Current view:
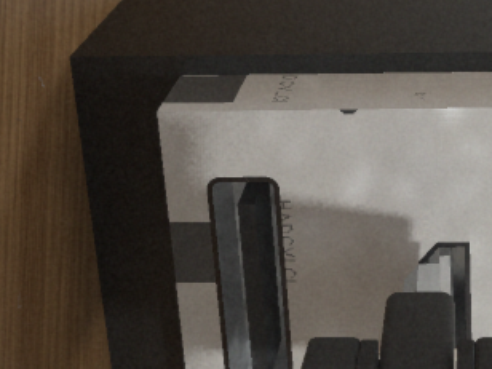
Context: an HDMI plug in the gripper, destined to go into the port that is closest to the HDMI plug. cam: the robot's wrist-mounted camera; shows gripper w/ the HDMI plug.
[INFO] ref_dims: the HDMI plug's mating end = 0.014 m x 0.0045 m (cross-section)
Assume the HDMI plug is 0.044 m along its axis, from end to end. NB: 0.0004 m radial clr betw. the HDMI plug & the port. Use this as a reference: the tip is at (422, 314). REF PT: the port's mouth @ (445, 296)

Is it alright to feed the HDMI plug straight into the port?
No. Tilt the HDMI plug's back end 5 deg further from the camera, pivoting on its tip. Shift the HDMI plug 2.7 mm to the right and 1.0 mm further from the camera. Then slide it straight in.
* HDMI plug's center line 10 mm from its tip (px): (420, 356)
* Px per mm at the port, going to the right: 7.6
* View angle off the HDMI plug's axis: 29 deg
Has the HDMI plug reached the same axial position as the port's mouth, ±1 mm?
No
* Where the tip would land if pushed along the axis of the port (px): (425, 288)
